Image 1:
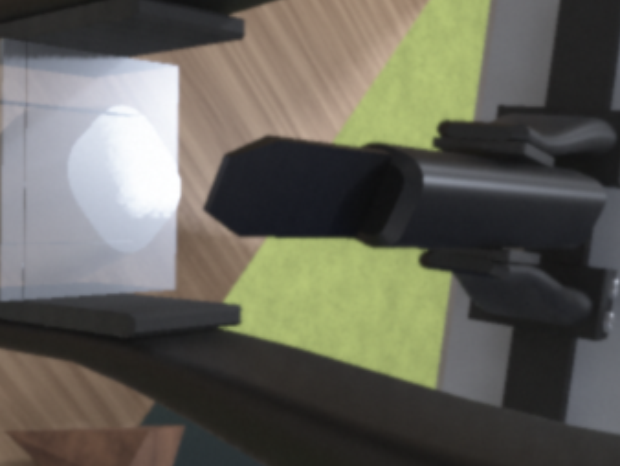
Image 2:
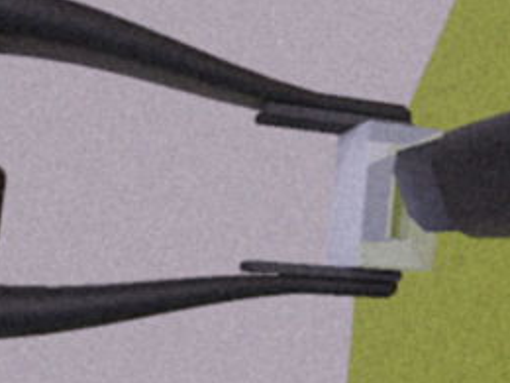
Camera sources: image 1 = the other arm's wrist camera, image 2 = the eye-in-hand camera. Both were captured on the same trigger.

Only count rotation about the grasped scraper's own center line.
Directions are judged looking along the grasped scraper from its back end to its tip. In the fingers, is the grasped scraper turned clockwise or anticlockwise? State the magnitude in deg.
20 deg anticlockwise
